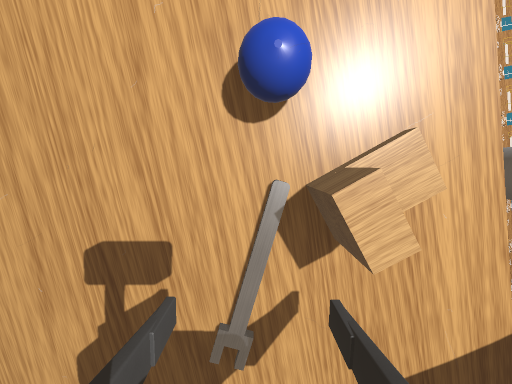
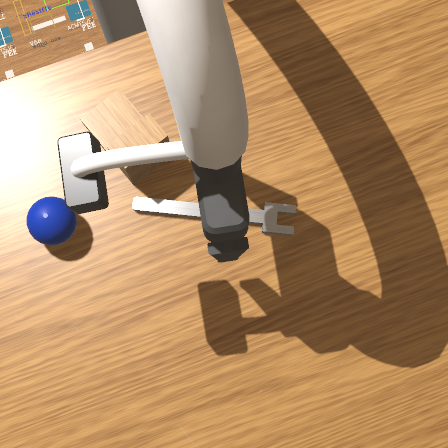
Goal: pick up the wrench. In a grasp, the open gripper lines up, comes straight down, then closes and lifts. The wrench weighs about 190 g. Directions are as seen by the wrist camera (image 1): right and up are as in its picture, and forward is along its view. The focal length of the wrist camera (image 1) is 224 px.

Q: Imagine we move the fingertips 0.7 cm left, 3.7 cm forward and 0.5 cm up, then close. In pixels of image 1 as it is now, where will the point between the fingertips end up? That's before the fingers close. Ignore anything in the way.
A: (245, 283)

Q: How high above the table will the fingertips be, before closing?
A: 0.6 cm

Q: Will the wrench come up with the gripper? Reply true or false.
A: true
